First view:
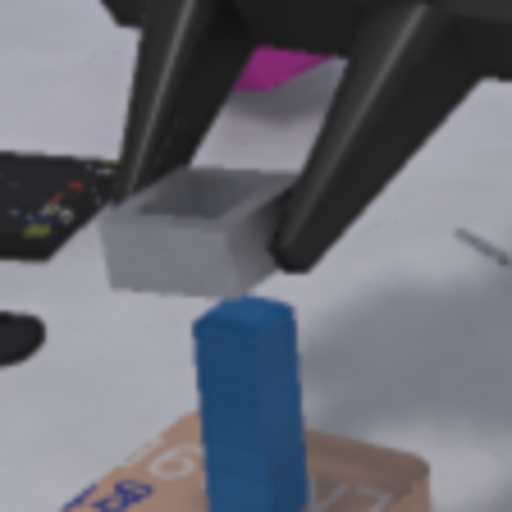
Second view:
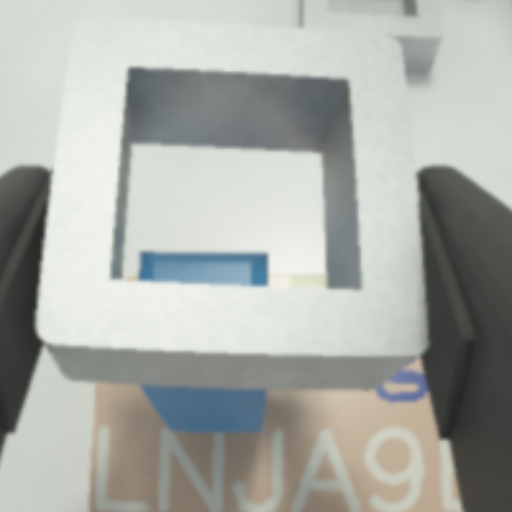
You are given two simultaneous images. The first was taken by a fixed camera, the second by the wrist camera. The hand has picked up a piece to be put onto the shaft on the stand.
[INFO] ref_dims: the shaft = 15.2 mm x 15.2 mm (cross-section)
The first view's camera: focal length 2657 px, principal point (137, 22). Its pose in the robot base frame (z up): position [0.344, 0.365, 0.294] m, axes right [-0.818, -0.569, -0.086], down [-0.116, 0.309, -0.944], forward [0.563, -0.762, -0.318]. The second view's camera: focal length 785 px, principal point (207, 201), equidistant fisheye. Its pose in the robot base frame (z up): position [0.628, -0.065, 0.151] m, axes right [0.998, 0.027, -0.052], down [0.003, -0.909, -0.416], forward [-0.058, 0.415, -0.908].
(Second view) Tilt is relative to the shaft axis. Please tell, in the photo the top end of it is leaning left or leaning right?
right
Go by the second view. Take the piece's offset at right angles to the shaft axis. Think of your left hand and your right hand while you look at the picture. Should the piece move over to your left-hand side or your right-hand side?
It should move over to the left-hand side.
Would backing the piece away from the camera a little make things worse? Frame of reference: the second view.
Yes
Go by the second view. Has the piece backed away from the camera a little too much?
Yes
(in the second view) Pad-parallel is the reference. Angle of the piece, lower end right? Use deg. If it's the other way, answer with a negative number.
-6
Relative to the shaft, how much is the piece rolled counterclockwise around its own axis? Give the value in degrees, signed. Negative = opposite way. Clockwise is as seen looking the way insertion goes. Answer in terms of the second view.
0
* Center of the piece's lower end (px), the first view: (214, 265)
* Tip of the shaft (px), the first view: (242, 306)
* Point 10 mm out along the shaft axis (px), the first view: (239, 261)
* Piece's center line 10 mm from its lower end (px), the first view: (205, 218)
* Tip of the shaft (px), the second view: (200, 308)
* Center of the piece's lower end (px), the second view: (225, 236)
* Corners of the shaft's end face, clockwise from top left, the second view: (153, 261), (251, 262), (250, 357), (149, 356)
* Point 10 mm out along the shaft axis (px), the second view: (195, 279)
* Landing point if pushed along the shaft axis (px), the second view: (228, 271)
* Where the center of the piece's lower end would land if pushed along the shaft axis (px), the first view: (218, 312)
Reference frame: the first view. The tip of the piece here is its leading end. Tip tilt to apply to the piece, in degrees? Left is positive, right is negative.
+5°
